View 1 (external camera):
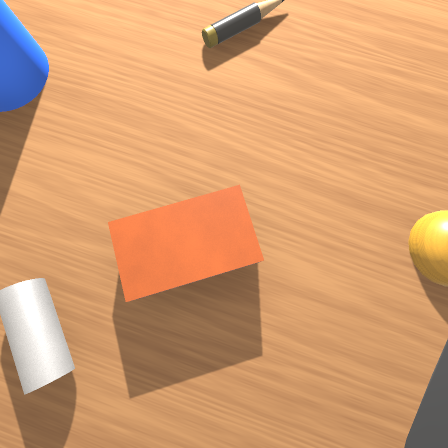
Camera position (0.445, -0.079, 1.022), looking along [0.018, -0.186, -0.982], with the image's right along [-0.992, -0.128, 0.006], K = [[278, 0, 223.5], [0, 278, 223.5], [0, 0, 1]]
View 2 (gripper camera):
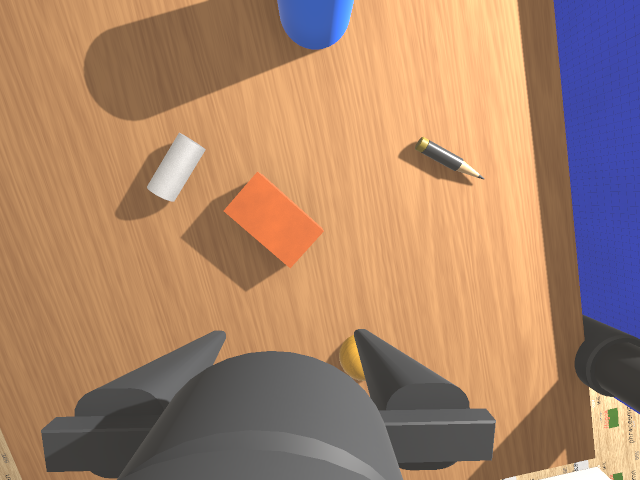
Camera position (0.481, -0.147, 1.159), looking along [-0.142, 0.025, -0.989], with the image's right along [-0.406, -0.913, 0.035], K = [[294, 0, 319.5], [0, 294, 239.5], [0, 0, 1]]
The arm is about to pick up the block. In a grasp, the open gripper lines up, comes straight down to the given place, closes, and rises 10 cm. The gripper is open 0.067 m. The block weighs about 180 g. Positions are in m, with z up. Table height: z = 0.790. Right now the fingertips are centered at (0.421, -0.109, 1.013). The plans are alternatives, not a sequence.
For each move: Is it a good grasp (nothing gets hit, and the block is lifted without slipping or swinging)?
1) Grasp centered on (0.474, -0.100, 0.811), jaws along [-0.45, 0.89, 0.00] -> Yes.
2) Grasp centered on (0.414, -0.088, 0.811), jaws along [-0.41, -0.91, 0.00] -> No.
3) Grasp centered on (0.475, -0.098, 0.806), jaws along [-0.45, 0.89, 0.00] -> Yes.
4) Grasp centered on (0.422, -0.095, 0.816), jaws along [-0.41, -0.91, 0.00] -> No.
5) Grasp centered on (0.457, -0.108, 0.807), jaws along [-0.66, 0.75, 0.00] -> Yes.
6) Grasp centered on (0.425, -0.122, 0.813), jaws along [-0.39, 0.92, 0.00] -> No.
